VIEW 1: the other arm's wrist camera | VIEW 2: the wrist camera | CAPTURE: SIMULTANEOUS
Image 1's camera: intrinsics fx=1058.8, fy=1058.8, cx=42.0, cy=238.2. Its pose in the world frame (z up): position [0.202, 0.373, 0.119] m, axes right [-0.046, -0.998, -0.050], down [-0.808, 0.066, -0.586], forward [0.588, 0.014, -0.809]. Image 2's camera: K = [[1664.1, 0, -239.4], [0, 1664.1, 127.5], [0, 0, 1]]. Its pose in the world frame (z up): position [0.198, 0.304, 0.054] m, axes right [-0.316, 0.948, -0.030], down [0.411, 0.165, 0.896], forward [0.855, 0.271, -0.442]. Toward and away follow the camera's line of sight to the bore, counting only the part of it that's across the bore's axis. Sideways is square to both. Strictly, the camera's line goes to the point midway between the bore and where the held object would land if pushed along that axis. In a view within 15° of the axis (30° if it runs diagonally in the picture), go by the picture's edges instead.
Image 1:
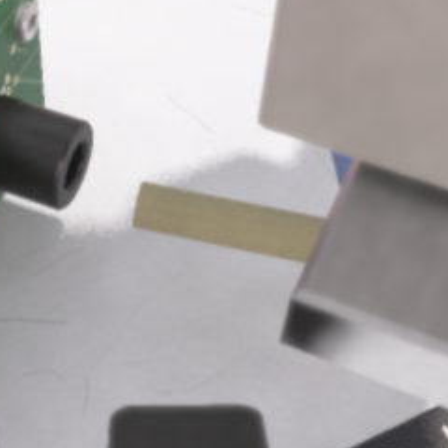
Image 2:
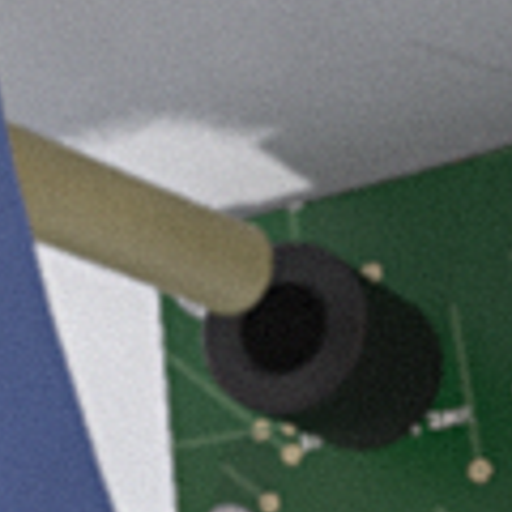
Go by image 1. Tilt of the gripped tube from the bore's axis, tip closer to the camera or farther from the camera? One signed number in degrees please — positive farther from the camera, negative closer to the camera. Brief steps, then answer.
If it were straight, the gripped tube would be seen about 78° from end-on
It's seen about 85° from end-on
Its tail end leans 85 - 78 = 7° farther from the camera, so its tip points closer to the camera
Answer: -7
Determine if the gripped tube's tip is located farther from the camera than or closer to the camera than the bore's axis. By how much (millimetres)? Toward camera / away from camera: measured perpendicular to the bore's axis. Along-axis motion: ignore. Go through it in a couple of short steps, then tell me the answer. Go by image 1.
Image 1: tip at (137, 204), bore at (75, 166)
Image 2: tip at (232, 268), bore at (277, 324)
Let g be the gap along the axis, d the offset away from image 1's camera, and s the offset downward in image 1
s ≈ 2.0 mm
In image 1 it looks 8.8 mm out along the axis: 0.96 g + 0.28 d = 8.8
In image 2 it looks 4.0 mm out along the axis: 0.53 g + 0.82 d - 0.22 s = 4.0
Solving: g = 9.4 mm, d = -0.6 mm
Answer: 0.6 mm closer
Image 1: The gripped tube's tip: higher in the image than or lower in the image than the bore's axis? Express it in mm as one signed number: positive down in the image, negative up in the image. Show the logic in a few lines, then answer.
Tip at (137, 204), bore at (75, 166)
Gap along the axis ≈ 9.3 mm
Pushed straight in, it lands at (69, 181)
Its miss has a component of 15.9 px down in the image
Scale that way ≈ 7.87 px/mm
Offset = 15.9 / 7.87 = 2.0 mm
Answer: 2.0
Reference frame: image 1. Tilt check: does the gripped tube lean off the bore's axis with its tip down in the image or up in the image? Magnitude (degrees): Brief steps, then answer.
Tip at (137, 204)
20 mm back along its center line: (299, 237)
If it were straight, that would be at (293, 256)
The difference has a component of 19.7 px up in the image
At about 8.33 px/mm, that's 19.7 / 8.33 = 2.4 mm
Its tail end leans asin(2.4 / 20) = 7° that way, so its tip points down in the image
Answer: 7° down
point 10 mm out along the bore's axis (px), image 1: (149, 190)
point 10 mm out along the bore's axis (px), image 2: (201, 283)
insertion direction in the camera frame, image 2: [0.69, 0.34, 0.64]
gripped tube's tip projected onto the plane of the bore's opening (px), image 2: (303, 307)
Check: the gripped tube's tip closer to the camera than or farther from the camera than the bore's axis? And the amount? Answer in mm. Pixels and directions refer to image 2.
1.0 mm closer
